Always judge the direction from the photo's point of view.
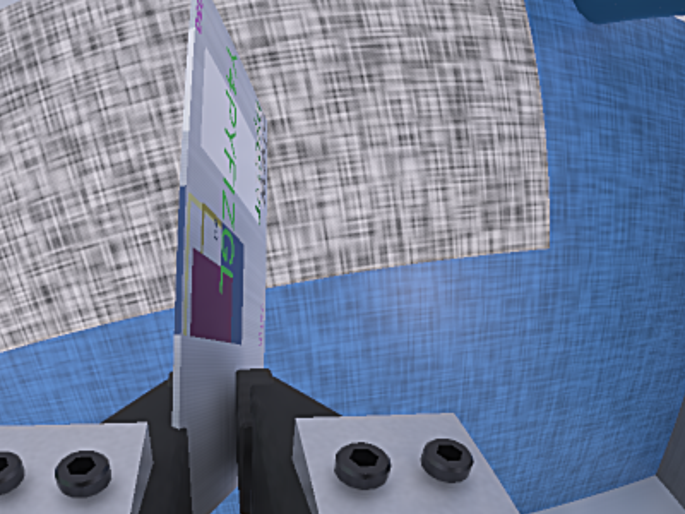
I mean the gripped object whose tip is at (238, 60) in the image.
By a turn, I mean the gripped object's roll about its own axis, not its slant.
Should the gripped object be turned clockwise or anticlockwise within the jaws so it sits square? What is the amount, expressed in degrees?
clockwise, 16 deg
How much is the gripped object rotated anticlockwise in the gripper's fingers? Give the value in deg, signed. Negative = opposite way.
+16
